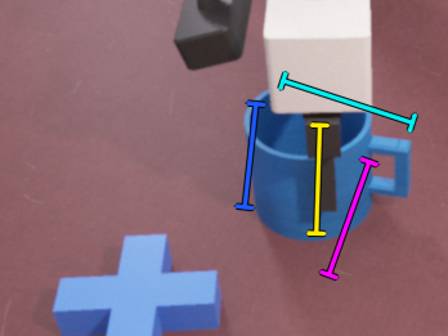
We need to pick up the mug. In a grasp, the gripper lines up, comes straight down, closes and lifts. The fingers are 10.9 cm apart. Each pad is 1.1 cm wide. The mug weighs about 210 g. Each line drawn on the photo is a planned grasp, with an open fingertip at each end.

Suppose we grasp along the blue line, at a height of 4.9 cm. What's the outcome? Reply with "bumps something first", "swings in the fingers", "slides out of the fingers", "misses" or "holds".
slides out of the fingers
